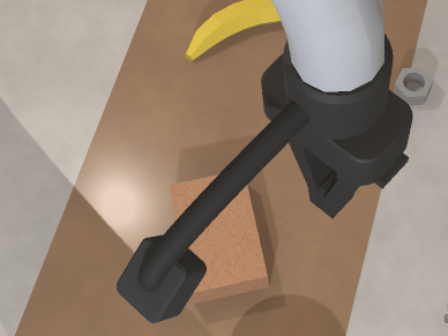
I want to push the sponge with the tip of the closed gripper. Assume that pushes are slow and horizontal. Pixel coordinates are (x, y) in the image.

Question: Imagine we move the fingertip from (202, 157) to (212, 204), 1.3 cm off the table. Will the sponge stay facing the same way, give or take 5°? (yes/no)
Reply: yes
